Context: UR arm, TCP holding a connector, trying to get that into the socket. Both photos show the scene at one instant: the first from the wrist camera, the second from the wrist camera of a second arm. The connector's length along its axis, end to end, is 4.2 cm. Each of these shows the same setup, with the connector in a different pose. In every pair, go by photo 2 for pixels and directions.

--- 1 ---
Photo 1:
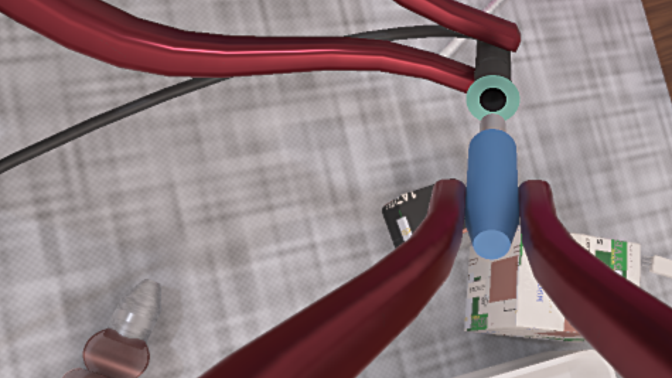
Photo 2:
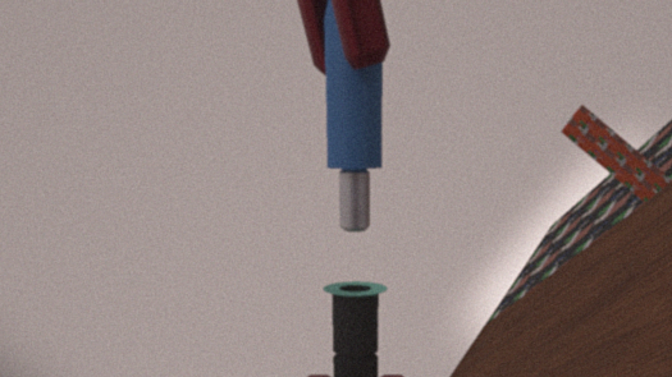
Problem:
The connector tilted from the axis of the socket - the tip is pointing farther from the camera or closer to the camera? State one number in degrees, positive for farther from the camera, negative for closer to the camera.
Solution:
0
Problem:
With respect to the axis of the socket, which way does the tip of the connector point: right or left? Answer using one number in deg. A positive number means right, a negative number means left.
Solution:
0
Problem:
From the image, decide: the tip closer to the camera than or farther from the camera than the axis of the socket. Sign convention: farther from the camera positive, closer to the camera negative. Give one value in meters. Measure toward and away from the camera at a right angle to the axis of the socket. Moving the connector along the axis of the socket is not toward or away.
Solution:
0.0000

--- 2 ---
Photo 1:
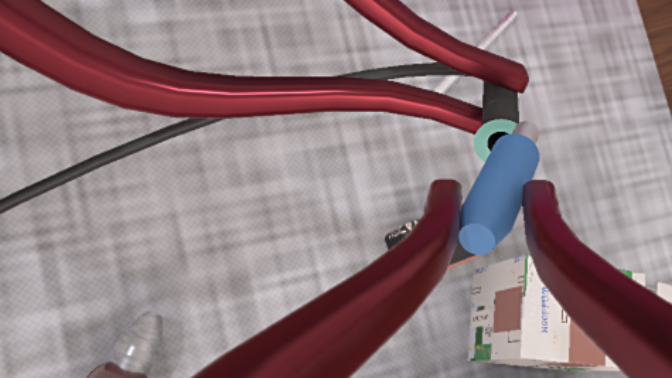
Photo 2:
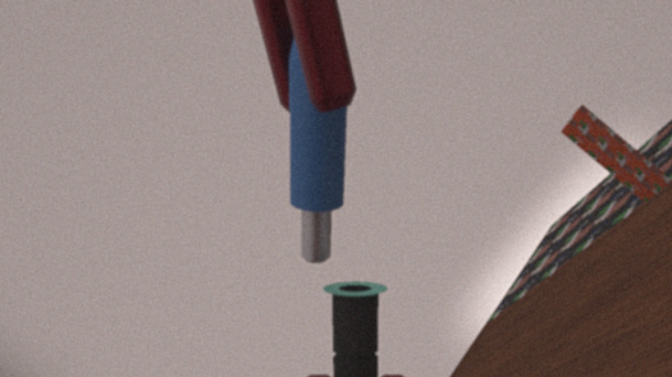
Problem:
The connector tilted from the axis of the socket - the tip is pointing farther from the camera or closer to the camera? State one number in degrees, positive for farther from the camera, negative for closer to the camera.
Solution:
13
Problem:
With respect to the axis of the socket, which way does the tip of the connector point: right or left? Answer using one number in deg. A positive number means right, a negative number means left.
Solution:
-3
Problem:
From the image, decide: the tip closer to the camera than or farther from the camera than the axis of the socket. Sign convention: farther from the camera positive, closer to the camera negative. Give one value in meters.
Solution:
0.0031

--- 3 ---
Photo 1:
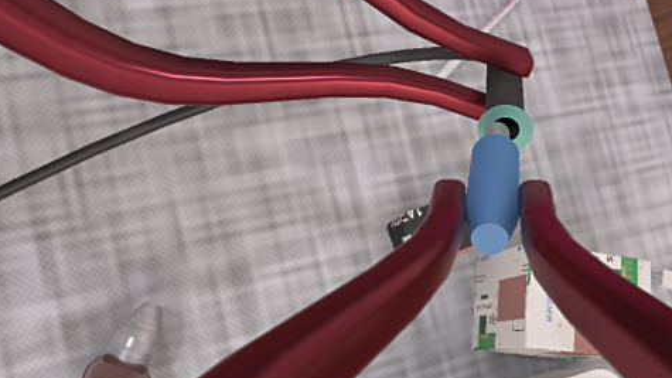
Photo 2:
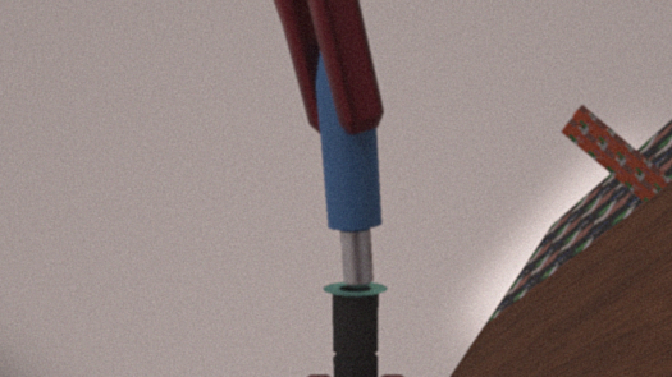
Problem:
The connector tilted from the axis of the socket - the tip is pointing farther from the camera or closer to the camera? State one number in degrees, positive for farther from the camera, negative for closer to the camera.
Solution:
3
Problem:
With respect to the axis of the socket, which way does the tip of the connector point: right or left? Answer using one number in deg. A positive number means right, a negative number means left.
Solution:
4
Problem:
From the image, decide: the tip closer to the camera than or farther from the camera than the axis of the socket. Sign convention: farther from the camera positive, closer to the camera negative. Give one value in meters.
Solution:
-0.0017

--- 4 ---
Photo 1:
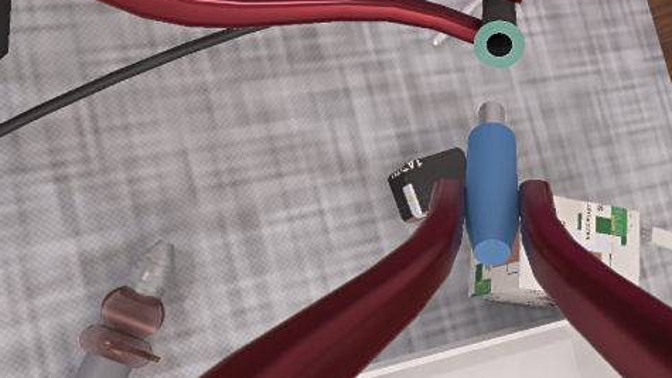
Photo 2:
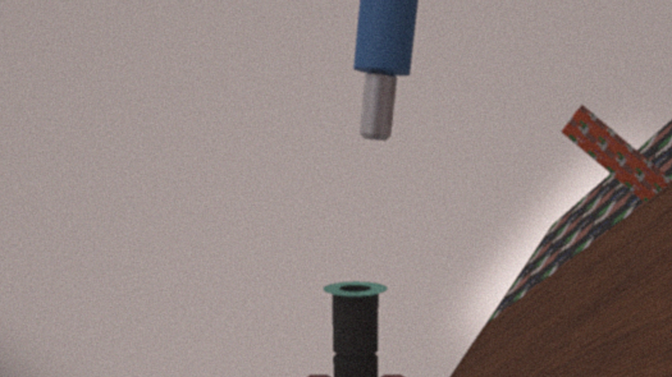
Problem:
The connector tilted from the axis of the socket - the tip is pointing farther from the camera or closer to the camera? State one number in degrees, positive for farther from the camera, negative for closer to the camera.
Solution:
-3
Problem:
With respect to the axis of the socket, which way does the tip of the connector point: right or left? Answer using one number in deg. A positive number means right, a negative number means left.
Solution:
-6
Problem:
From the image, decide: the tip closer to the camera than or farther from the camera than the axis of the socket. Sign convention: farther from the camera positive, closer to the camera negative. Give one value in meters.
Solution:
-0.0003

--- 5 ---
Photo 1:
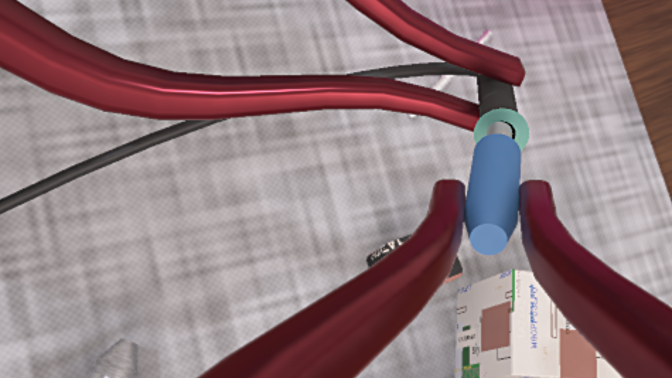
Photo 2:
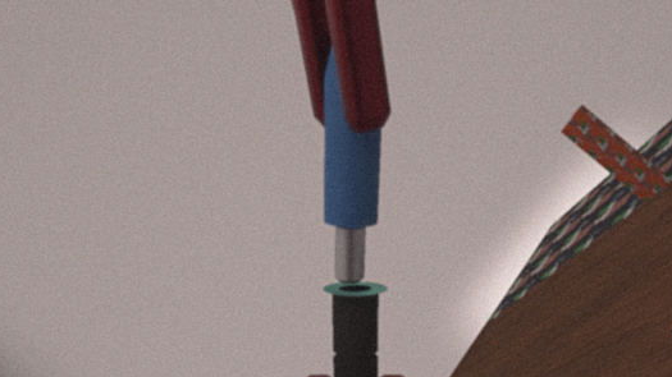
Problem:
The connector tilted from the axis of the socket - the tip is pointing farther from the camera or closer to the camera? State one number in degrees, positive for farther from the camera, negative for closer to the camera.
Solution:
6
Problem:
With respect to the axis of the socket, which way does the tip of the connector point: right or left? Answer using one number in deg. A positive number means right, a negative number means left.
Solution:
-2
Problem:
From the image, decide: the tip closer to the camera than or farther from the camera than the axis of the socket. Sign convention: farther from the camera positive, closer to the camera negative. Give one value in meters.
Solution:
-0.0010
